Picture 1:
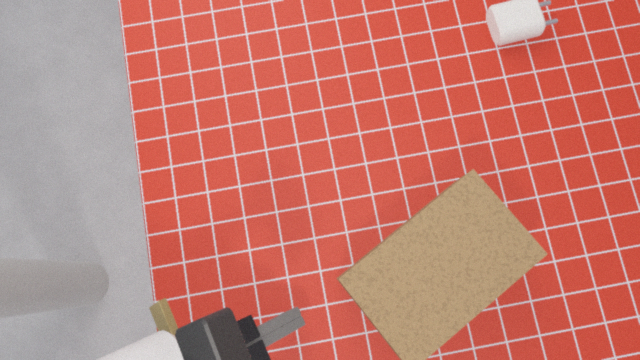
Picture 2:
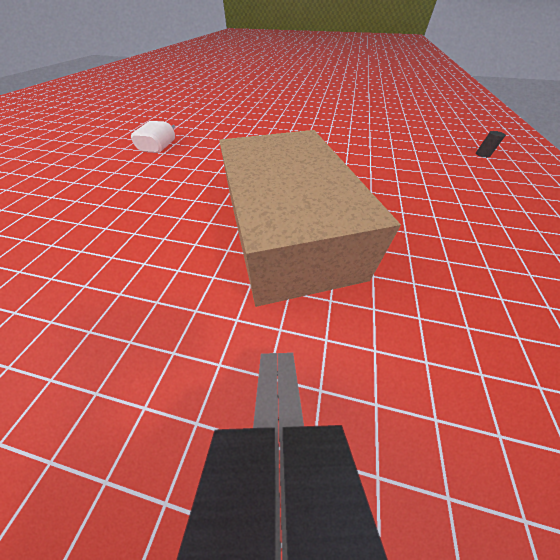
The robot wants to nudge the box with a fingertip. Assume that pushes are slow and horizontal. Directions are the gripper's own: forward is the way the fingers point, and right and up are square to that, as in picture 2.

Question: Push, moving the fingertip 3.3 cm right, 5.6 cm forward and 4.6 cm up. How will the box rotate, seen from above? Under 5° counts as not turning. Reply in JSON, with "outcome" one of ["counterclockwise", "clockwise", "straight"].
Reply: {"outcome": "counterclockwise"}
